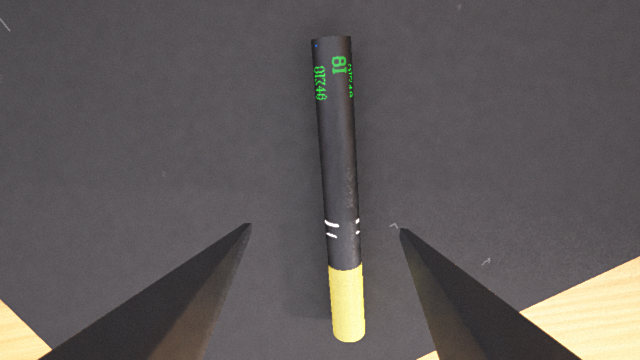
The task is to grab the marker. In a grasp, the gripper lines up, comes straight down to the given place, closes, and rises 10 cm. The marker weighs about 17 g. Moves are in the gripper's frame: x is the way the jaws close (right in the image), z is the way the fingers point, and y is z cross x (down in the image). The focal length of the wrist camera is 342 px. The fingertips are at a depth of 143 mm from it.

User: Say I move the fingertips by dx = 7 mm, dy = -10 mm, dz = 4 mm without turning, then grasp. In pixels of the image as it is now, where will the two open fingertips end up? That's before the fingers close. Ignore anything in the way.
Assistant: (268, 202) and (416, 207)

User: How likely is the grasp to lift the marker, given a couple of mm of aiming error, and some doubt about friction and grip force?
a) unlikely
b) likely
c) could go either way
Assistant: a

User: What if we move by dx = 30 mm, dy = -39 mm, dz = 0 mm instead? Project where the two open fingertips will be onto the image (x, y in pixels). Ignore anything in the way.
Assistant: (324, 136) and (487, 140)
